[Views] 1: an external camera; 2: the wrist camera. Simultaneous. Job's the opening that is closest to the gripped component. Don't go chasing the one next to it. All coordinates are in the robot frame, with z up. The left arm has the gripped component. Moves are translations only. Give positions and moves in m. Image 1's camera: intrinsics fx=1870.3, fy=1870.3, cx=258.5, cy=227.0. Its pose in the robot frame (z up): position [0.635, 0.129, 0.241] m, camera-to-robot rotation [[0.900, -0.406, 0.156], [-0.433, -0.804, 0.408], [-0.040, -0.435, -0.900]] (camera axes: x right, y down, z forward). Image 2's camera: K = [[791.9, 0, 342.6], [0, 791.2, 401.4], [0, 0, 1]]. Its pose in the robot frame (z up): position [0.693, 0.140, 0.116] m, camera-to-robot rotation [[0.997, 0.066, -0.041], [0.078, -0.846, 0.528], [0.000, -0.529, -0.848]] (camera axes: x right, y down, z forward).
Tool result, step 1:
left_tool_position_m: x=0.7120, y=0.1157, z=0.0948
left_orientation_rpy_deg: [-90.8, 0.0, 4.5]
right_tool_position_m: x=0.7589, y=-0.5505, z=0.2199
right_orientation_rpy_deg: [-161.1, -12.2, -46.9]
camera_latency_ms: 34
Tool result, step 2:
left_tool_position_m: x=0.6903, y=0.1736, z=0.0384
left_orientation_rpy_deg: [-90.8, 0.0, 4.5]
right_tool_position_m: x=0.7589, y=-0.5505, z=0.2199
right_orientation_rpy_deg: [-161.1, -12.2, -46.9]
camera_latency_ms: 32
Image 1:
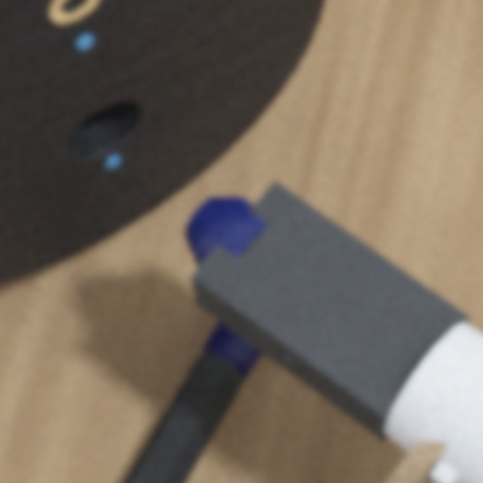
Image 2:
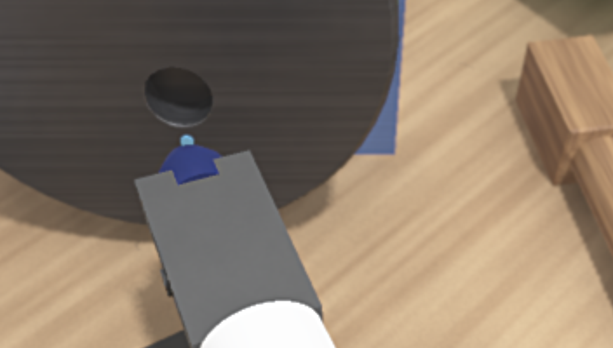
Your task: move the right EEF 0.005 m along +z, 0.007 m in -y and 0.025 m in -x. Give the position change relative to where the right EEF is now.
x=-0.0250, y=-0.0070, z=0.0050
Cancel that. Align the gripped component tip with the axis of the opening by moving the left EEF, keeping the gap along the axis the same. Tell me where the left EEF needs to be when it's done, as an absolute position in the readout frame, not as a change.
x=0.6866, y=0.1733, z=0.0354
